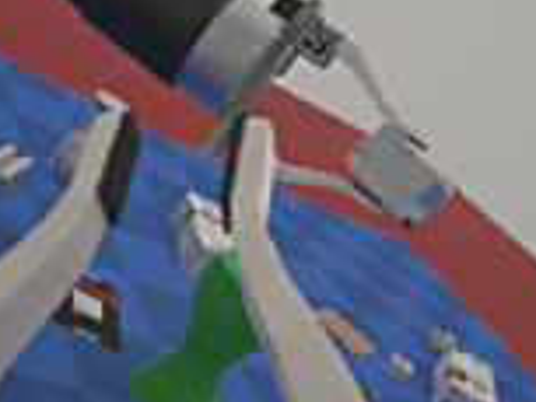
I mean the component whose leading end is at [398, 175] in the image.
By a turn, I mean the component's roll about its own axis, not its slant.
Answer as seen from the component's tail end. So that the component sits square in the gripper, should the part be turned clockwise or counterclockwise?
Clockwise
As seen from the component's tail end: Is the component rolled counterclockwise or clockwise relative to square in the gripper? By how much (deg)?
13° counterclockwise
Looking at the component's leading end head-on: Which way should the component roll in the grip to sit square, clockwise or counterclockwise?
Counterclockwise
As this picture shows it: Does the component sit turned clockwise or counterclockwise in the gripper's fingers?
Clockwise
